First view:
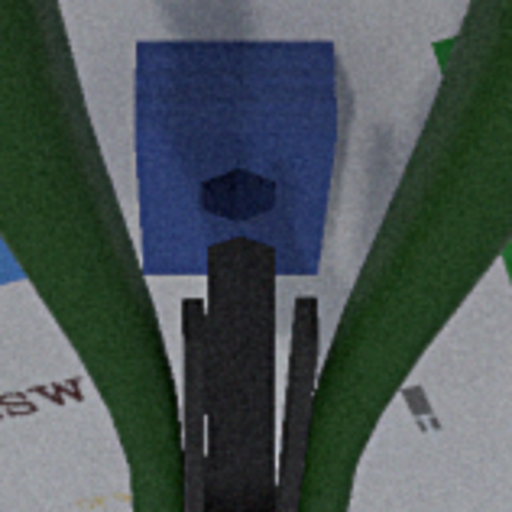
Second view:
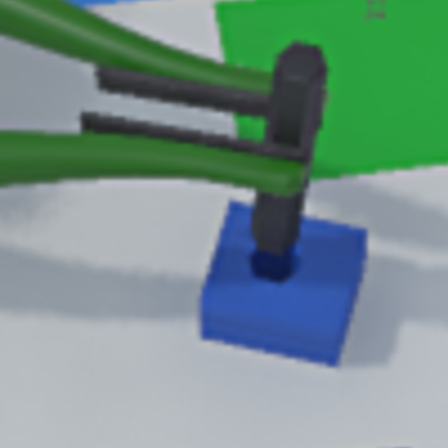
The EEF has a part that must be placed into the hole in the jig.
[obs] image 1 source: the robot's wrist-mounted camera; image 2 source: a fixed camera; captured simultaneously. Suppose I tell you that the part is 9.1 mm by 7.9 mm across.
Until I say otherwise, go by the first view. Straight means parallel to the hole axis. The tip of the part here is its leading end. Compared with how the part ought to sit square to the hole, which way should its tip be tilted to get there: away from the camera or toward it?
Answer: Away from the camera
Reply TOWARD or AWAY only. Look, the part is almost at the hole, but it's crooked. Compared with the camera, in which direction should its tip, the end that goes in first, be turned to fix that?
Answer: AWAY
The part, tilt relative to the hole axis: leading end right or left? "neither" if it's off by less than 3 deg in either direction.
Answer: neither
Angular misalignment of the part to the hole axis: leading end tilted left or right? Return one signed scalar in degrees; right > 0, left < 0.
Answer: 0.8
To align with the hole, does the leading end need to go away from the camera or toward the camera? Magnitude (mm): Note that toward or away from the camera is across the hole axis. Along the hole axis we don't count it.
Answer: Away, 0.2 mm
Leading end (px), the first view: (240, 254)
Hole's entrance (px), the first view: (238, 199)
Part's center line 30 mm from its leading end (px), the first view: (239, 494)
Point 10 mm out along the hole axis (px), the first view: (238, 270)
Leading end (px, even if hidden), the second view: (273, 235)
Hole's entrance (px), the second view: (274, 260)
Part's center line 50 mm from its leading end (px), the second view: (299, 82)
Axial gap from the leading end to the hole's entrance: 7.9 mm
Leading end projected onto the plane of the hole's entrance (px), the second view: (273, 259)
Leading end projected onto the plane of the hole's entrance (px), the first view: (240, 198)
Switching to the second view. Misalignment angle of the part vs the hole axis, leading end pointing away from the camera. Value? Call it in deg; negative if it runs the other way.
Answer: 1.7
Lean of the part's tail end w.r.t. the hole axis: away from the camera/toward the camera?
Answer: Toward
